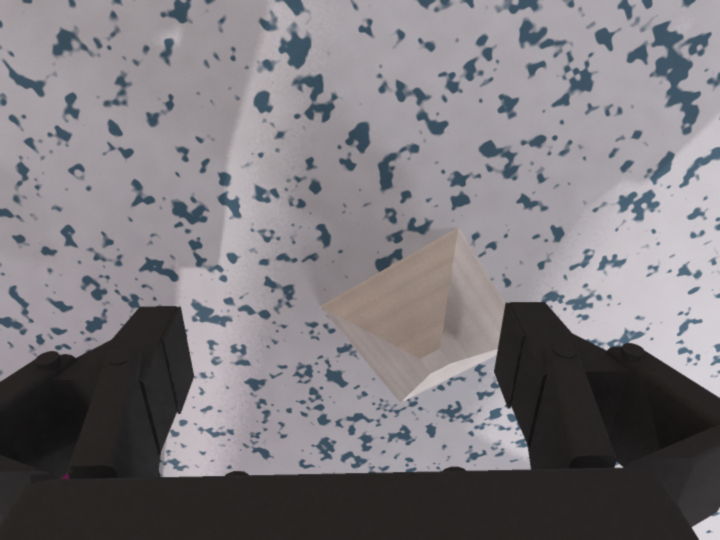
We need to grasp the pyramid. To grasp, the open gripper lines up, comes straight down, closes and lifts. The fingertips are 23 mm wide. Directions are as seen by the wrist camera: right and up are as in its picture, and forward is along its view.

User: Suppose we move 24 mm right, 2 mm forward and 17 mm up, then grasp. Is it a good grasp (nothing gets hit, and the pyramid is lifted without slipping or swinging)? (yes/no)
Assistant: no
